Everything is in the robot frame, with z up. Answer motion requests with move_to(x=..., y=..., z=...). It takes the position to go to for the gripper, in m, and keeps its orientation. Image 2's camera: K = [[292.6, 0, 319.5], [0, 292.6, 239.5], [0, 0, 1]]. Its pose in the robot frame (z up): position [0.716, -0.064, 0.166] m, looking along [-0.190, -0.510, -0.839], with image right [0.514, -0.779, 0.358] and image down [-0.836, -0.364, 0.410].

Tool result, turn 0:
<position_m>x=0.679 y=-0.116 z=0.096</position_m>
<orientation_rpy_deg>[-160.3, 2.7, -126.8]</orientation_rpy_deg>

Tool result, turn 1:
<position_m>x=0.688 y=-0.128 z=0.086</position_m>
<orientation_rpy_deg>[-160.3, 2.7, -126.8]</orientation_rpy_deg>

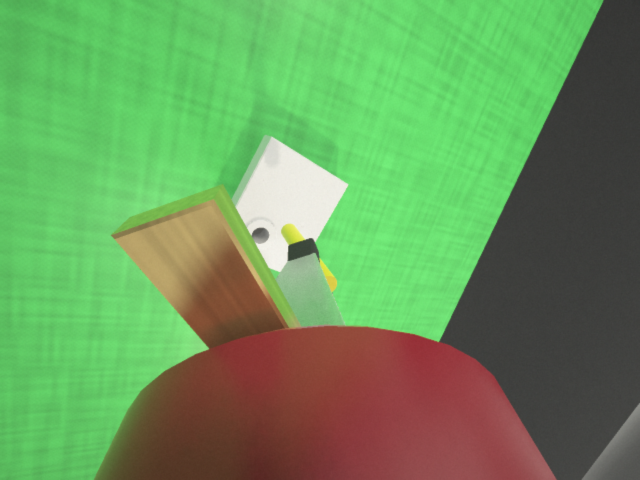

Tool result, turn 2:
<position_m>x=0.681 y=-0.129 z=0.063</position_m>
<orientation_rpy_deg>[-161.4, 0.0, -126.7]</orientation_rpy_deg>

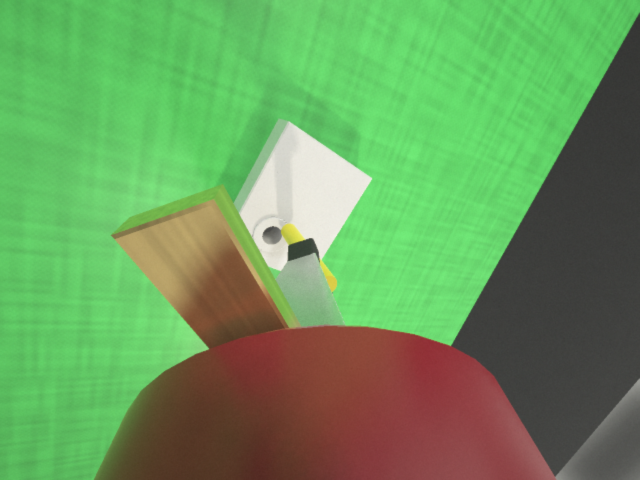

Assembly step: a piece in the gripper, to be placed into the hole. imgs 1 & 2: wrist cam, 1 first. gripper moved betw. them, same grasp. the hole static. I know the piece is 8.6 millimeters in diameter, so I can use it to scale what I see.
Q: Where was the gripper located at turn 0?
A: x=0.679 y=-0.116 z=0.096
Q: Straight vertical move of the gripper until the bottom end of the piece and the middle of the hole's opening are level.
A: move_to(x=0.681, y=-0.129, z=0.059)
